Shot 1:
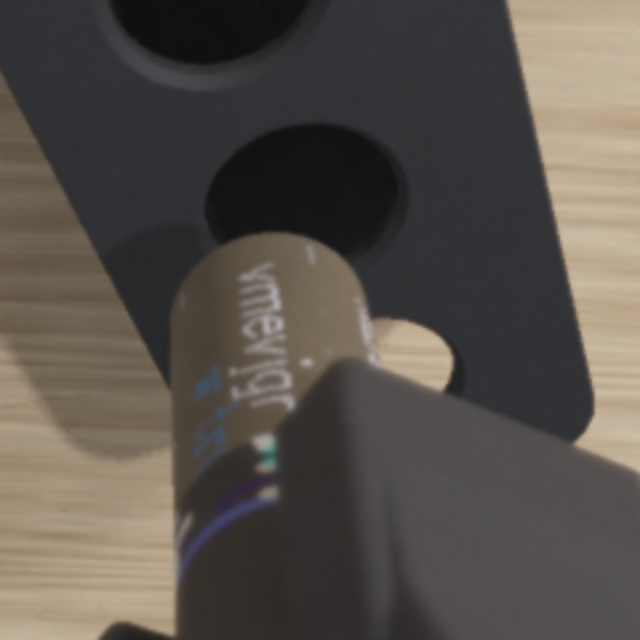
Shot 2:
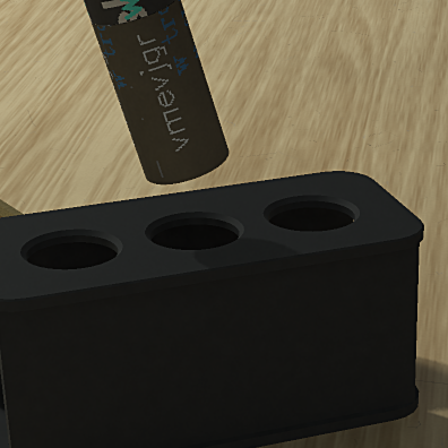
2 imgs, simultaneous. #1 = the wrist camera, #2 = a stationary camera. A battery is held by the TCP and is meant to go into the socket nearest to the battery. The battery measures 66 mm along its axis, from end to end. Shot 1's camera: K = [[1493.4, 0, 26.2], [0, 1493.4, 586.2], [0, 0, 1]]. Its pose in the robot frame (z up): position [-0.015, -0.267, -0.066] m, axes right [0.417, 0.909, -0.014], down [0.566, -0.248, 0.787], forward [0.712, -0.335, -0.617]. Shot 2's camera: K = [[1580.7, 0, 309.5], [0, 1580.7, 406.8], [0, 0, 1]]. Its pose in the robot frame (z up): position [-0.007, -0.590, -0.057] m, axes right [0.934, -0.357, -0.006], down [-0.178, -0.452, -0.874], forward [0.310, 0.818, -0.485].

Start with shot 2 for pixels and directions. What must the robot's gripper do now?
Swing the battery's tail end 15.0° right, pivoting on its tip. Shift the battery 0.8 mm right and 4.7 mm away from the camera. Then guide it straight in.
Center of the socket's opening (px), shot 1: (300, 212)
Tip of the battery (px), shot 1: (267, 322)
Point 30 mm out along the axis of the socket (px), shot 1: (334, 426)
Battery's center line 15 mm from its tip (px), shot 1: (277, 402)
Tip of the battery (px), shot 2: (187, 165)
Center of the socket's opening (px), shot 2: (194, 230)
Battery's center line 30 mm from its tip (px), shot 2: (142, 30)
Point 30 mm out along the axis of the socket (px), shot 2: (188, 96)
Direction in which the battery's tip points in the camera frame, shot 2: [0.26, 0.82, 0.50]
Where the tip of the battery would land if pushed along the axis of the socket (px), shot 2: (191, 239)
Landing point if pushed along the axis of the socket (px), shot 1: (253, 211)
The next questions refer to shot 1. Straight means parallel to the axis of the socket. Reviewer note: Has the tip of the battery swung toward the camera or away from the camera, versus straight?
The tip has swung 15.1° away from the camera.
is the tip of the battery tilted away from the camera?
yes
